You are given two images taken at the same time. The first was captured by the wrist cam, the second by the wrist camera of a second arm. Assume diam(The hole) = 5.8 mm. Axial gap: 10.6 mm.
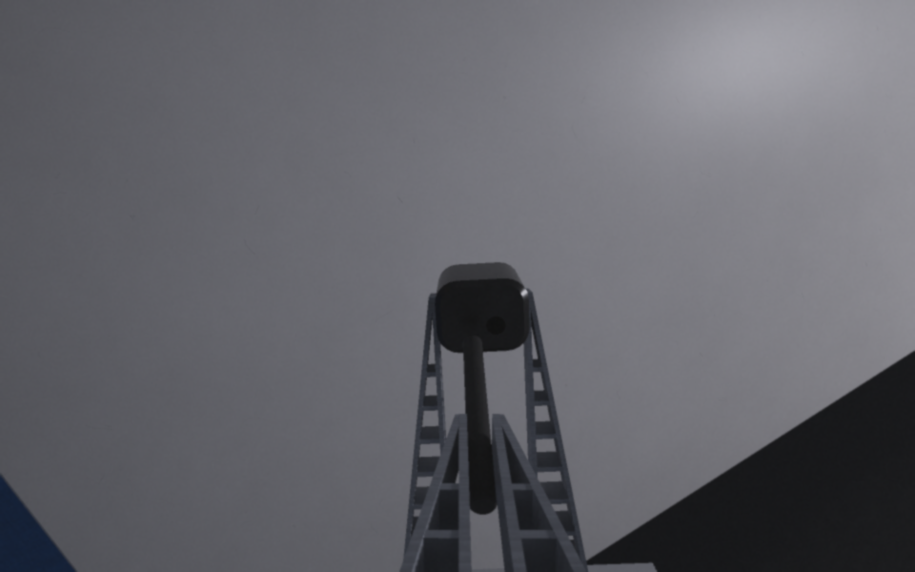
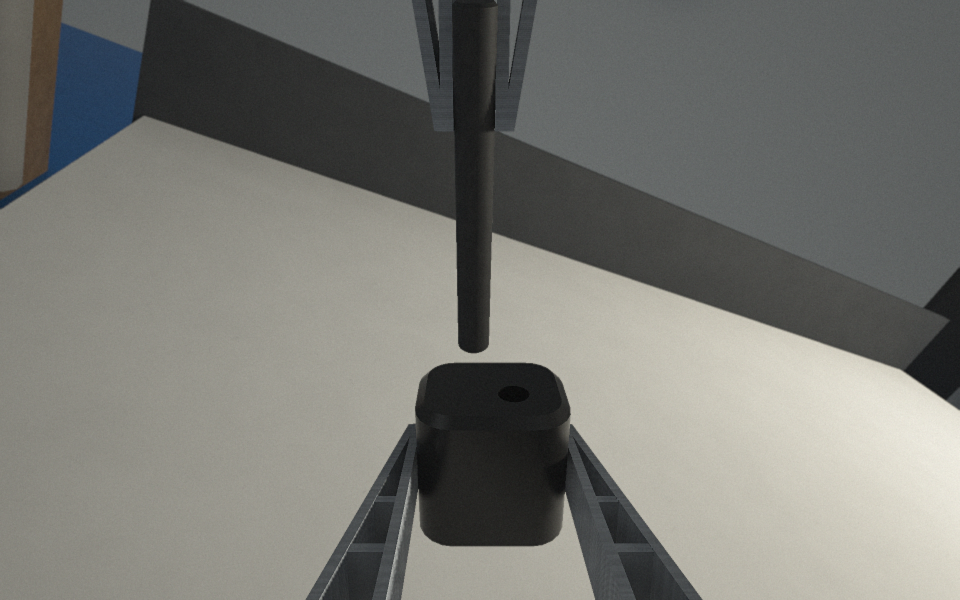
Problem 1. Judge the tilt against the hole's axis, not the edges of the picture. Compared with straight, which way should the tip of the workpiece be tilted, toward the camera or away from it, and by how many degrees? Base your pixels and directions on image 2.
Toward the camera, 16°

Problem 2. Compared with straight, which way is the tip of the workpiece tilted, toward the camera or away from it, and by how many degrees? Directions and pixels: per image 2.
Away from the camera, 16°

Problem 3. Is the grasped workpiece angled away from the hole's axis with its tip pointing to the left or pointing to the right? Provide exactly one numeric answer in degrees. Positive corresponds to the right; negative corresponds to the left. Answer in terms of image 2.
-1

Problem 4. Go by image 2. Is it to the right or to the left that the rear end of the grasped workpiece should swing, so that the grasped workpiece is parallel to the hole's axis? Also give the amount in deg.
left, 1°

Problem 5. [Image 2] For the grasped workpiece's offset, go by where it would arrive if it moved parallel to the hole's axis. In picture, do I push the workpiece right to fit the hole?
Yes

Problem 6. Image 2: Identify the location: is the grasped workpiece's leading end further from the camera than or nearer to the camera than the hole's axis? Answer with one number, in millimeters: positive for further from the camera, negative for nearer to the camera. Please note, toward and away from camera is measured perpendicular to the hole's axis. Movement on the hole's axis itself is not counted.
-2

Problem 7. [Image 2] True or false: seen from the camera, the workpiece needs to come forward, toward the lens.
False
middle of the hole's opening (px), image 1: (495, 325)
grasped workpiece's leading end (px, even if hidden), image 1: (472, 342)
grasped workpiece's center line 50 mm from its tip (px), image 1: (482, 492)
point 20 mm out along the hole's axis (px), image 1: (501, 349)
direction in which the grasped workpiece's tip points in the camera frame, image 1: [0.00, -0.48, 0.88]
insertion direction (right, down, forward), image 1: [0.02, -0.22, 0.97]
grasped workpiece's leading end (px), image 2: (473, 344)
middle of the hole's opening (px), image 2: (513, 393)
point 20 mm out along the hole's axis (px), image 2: (516, 291)
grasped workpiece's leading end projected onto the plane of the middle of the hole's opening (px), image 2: (473, 397)
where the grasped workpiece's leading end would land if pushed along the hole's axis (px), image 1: (471, 330)

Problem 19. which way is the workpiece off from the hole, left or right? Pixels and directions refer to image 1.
left

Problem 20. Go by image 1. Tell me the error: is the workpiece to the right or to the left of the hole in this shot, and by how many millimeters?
To the left, 7 millimeters
